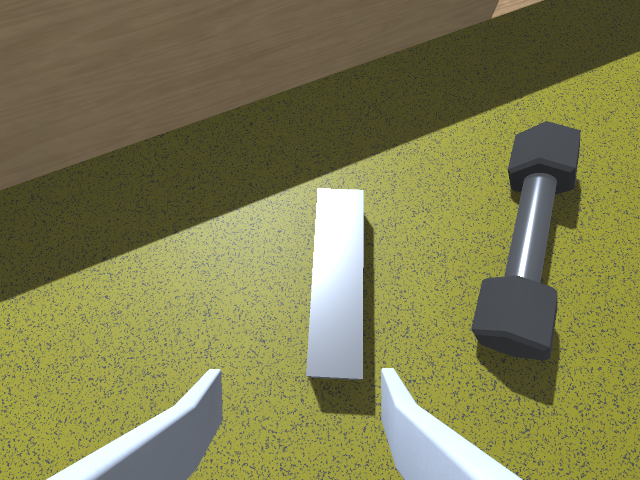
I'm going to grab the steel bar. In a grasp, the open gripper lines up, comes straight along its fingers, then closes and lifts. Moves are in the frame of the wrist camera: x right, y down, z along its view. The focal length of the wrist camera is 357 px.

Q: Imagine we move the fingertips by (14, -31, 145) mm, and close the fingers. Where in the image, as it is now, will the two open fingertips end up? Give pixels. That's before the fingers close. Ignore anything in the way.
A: (289, 278) and (368, 278)

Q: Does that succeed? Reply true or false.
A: true

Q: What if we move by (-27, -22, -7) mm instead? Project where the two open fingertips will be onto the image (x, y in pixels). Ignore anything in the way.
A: (145, 346) and (312, 345)

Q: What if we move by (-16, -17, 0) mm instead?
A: (182, 352) and (341, 351)
